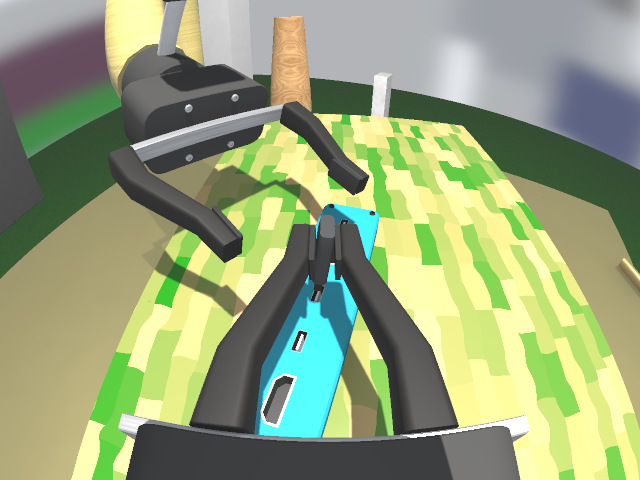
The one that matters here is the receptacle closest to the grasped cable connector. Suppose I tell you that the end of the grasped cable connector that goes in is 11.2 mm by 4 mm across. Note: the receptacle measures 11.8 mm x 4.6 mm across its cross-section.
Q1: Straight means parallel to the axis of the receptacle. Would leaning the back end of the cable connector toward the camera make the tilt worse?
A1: Yes

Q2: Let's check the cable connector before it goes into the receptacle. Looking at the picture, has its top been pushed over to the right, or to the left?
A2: Right

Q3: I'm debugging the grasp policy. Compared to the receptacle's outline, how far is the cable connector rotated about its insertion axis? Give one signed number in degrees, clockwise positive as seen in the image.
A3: -15.1°

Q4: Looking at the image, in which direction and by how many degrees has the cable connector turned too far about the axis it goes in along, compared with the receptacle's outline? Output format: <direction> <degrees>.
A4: counterclockwise 15.1

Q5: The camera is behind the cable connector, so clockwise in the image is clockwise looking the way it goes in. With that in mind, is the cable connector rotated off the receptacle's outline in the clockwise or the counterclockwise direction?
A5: It's rotated off in the counterclockwise direction.
